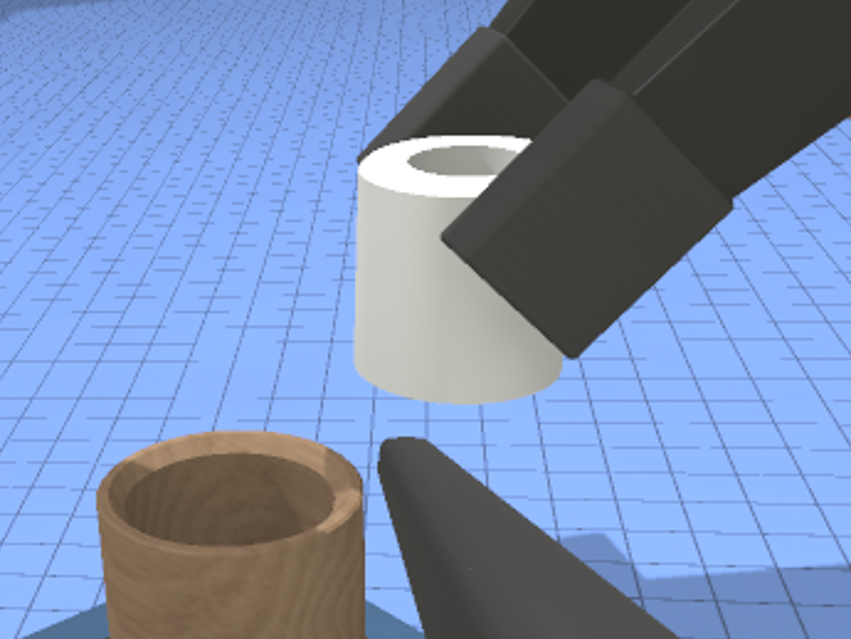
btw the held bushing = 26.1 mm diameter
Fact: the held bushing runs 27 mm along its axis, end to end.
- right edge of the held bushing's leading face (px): (560, 362)
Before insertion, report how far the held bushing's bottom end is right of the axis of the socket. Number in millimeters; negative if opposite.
+29.1
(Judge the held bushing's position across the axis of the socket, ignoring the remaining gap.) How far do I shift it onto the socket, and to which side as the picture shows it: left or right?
29.1 mm to the left
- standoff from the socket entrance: 10.0 mm
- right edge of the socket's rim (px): (334, 485)
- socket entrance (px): (228, 485)
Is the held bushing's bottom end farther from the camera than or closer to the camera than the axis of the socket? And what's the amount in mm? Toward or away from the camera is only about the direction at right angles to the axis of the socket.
farther, 15.5 mm
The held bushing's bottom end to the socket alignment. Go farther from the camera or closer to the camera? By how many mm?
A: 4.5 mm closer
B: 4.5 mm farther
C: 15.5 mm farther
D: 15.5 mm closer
D
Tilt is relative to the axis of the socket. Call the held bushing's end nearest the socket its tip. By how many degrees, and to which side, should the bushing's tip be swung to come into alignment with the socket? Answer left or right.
2 degrees, right
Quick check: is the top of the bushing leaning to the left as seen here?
No.
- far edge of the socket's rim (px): (234, 440)
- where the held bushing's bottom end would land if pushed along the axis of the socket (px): (454, 430)
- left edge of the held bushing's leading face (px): (354, 361)
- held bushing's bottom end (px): (455, 362)
